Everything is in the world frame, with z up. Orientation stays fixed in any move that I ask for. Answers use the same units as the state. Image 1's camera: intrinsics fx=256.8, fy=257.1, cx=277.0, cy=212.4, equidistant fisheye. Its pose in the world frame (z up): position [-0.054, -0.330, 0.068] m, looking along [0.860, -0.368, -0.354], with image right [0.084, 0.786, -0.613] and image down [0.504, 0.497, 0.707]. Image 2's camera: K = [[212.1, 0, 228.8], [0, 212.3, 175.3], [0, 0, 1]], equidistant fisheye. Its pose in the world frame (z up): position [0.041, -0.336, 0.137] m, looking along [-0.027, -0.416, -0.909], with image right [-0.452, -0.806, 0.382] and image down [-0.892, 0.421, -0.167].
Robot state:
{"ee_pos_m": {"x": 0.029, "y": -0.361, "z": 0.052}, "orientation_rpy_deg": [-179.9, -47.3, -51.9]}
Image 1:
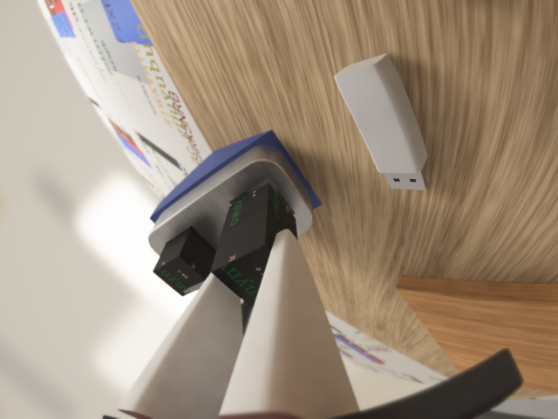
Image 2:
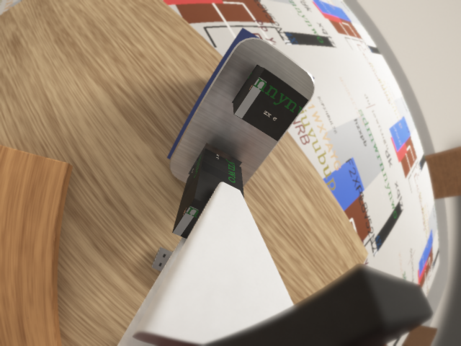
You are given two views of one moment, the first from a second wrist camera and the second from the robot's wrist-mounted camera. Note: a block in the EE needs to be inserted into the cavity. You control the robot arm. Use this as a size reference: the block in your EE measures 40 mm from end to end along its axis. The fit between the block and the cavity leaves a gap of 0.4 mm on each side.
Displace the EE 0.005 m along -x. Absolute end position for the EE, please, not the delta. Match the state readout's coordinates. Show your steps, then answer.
Now at {"x": 0.029, "y": -0.361, "z": 0.052}
Move by {"x": -0.005, "y": 0.000, "z": 0.000}
x: 0.029 - 0.005 = 0.024
y: -0.361 + 0.000 = -0.361
z: 0.052 + 0.000 = 0.052
Final answer: {"x": 0.024, "y": -0.361, "z": 0.052}
